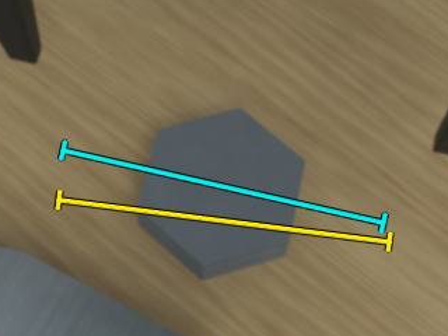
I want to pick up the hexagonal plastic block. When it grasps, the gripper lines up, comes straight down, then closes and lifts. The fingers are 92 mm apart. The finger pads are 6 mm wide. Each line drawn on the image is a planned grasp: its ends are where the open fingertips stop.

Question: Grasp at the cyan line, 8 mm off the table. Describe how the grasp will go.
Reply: It's held firmly, and lifts cleanly.
